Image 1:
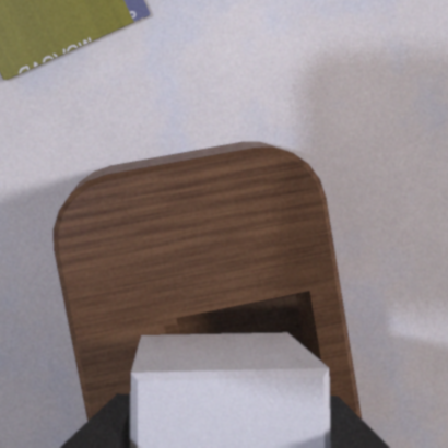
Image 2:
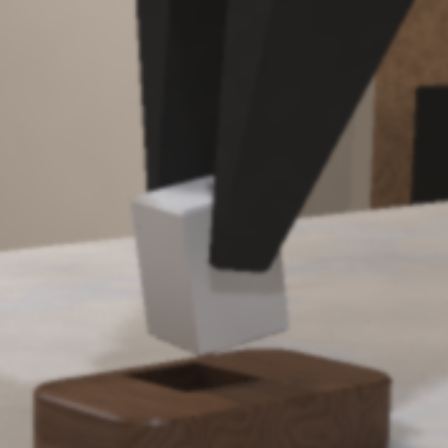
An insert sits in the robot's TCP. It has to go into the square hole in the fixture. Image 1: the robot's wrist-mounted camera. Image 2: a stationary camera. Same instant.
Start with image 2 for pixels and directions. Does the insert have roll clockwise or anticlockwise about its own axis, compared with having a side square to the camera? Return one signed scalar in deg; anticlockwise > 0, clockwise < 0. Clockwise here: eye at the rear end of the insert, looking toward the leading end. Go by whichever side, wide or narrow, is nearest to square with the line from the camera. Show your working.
Across its leading end, its midline runs from (176, 346) to (258, 322)
Square to the camera, that would run from (170, 340) to (265, 328)
So it's rolled about 29° anticlockwise
Answer: 29
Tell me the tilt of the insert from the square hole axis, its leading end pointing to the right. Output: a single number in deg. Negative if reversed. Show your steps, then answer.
Leading end at (217, 334)
30 mm back along its center line: (203, 216)
If it were straight, that would be at (220, 212)
The difference has a component of 16.7 px to the left
At about 4.22 px/mm, that's 16.7 / 4.22 = 4.0 mm
Its rear end leans asin(4.0 / 30) = 8° that way, so its leading end points to the right
Answer: 8
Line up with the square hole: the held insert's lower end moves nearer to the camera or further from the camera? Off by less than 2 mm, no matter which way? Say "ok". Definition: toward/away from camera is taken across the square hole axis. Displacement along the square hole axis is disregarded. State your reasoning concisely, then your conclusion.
Image 2: leading end at (217, 334), square hole at (191, 377)
Image 1: leading end at (215, 408), square hole at (254, 369)
Let g be the gap along the axis, d the offset away from image 2's camera, and s the offset to the right in image 2
s ≈ 6.2 mm
In image 2 it looks 10.6 mm out along the axis: 0.98 g + 0.22 d = 10.6
In image 1 it looks 3.2 mm out along the axis: 0.37 g + 0.74 d + 0.56 s = 3.2
Solving: g = 12.3 mm, d = -6.5 mm
Answer: further
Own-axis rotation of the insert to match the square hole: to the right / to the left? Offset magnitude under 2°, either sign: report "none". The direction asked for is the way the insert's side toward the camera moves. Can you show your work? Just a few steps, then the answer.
Across its leading end, its midline runs from (176, 346) to (258, 322)
Matched to the square hole, that would run from (181, 348) to (253, 320)
So it's rolled about 11° to the left
Answer: right
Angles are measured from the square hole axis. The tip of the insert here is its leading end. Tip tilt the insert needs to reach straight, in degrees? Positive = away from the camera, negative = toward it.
-7°
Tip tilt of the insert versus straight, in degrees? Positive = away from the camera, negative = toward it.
+7°
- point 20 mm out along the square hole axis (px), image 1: (272, 413)
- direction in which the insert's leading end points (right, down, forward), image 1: [-0.09, 0.10, 0.99]
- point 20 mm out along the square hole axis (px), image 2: (193, 298)
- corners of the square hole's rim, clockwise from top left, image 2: (119, 374), (196, 362), (265, 379), (186, 393)
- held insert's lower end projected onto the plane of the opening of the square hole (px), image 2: (216, 383)
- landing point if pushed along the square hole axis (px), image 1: (208, 381)
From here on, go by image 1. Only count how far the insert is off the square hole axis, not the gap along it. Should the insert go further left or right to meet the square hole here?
right
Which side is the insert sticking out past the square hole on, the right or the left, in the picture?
left
